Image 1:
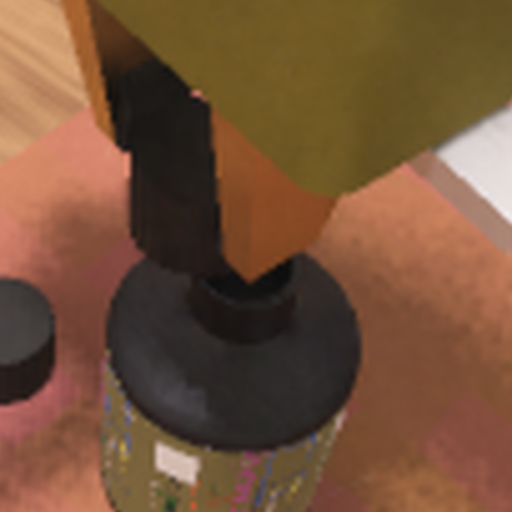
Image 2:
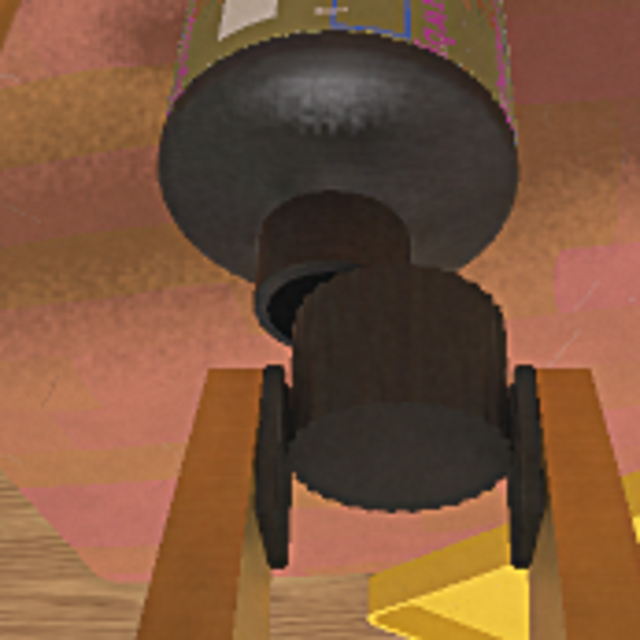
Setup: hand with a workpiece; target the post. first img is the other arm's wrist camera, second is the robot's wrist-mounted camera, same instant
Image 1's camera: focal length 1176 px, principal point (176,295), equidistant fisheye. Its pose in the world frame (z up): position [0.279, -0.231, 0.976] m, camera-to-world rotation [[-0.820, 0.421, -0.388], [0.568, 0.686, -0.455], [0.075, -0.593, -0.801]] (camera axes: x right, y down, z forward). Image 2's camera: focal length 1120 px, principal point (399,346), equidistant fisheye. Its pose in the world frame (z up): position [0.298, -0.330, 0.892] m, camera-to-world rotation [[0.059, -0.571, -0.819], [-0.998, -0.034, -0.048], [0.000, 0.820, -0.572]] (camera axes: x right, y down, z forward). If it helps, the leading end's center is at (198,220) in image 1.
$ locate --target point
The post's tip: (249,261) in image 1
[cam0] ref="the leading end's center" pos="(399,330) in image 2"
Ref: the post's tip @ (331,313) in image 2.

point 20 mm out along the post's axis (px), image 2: (326,445)
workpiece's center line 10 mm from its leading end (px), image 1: (203,183)
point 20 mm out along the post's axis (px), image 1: (263,190)
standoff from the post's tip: 7.1 mm
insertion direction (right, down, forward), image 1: [-0.07, 0.59, 0.80]
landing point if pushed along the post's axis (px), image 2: (399,284)
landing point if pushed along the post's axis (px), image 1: (194,244)
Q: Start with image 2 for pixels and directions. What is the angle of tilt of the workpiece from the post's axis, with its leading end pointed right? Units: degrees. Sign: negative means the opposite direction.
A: 0
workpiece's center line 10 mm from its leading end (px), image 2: (399,398)
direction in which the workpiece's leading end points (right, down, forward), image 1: [-0.07, 0.59, 0.80]
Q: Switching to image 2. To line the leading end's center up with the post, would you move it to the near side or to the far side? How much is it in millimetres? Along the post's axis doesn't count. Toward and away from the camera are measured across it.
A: far side, 6.4 mm
